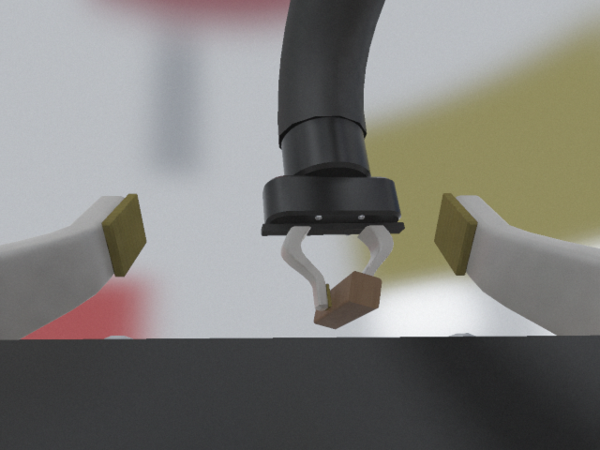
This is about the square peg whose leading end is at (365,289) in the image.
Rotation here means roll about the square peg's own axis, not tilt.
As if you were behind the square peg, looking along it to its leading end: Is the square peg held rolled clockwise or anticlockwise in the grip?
anticlockwise
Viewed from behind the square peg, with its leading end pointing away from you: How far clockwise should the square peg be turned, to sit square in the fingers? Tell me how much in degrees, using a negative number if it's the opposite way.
17.7
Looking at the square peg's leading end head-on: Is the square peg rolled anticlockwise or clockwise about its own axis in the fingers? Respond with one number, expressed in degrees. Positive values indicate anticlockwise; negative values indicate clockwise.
-17.7
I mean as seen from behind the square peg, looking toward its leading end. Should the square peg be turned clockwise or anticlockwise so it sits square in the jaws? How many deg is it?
17.7° clockwise
